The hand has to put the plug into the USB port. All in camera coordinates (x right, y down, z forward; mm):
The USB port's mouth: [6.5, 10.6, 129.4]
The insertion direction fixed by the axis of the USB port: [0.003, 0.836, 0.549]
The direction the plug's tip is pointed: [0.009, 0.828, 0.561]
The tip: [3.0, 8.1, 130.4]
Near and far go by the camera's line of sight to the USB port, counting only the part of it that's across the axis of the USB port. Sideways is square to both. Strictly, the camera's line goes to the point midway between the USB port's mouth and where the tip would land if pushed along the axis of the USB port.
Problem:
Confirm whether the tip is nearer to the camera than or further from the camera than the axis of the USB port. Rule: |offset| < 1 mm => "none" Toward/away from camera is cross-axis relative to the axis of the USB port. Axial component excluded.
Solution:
Further
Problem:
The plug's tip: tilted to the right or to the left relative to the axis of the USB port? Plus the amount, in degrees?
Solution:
0°
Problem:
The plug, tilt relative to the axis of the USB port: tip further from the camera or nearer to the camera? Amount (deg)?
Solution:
1° further
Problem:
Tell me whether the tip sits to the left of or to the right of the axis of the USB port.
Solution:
Left
